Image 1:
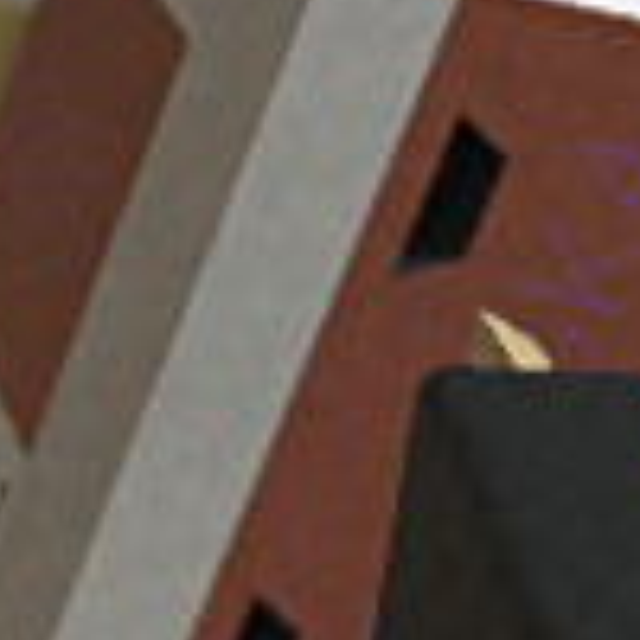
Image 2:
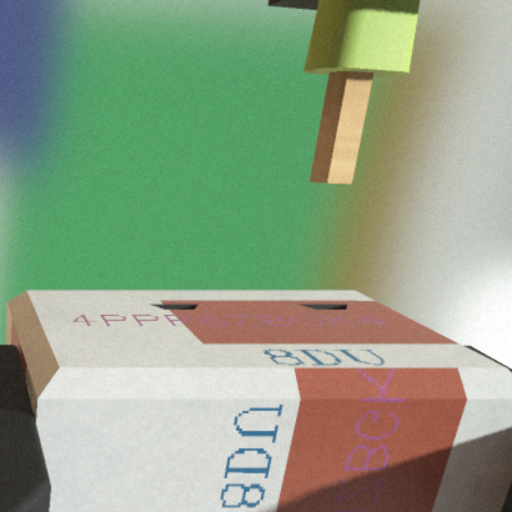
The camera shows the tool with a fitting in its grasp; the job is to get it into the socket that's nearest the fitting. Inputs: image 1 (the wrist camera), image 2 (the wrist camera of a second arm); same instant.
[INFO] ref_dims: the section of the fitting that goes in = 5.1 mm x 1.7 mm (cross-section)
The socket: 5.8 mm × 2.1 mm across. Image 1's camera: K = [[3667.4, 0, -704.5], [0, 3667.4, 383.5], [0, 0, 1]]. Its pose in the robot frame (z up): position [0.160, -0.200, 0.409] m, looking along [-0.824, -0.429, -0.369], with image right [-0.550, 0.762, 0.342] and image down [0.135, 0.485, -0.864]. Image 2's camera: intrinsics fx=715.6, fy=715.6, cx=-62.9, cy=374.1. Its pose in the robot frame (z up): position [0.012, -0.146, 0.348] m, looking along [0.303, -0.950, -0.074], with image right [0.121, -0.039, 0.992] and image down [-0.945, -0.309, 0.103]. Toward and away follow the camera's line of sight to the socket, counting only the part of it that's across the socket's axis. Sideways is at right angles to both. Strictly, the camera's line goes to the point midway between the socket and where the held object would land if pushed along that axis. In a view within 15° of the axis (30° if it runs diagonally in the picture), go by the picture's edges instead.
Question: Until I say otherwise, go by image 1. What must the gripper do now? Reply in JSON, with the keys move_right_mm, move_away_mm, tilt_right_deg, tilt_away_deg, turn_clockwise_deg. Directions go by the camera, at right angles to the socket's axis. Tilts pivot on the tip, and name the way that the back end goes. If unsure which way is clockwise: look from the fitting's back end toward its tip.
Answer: {"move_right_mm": 2.3, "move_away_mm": 2.9, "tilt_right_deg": 2, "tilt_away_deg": 5, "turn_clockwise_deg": 12}
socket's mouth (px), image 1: (455, 203)
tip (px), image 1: (492, 392)
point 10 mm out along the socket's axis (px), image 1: (575, 357)
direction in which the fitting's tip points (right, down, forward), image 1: [0.02, -0.43, 0.90]
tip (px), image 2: (334, 183)
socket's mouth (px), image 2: (326, 307)
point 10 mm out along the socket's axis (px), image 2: (346, 218)
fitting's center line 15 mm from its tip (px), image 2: (362, 36)
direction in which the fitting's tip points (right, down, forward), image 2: [-0.03, 0.95, 0.30]
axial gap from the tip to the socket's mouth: 13.3 mm
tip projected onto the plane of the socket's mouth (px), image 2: (310, 297)
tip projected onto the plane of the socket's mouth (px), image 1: (340, 183)
